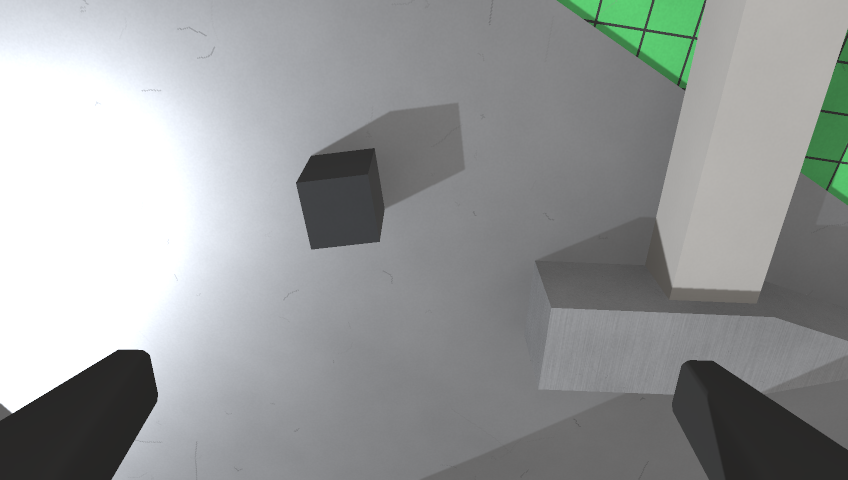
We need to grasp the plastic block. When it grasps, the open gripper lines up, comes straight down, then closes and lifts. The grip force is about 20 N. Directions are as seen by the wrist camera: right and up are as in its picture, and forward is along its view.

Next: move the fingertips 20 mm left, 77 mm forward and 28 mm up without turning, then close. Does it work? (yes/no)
no

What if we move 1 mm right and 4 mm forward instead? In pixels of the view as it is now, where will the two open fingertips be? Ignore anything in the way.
[167, 370] and [670, 379]

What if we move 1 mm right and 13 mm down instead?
[163, 457] and [685, 466]

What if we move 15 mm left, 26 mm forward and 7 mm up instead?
[136, 312] and [547, 320]

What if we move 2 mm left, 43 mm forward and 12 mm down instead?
[228, 384] and [589, 391]

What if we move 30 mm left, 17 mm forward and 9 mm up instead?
[31, 303] and [476, 311]

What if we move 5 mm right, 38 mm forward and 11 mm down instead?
[254, 388] and [626, 394]

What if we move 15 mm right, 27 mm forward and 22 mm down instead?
[289, 452] and [694, 459]
